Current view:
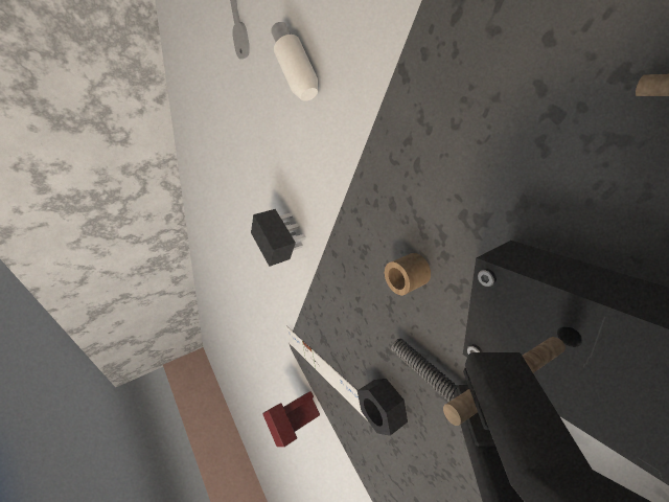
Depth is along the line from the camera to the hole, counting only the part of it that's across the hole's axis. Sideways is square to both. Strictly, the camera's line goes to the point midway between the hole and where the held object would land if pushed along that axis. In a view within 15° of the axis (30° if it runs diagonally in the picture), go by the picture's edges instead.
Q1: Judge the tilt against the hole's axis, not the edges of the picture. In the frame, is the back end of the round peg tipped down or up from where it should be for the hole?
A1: up
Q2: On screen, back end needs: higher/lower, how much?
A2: Lower, 5°
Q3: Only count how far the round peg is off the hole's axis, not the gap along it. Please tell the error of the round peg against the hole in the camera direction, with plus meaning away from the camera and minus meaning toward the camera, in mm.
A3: +1 mm
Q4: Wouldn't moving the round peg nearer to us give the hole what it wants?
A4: Yes
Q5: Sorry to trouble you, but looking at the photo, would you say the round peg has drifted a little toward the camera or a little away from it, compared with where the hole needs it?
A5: away
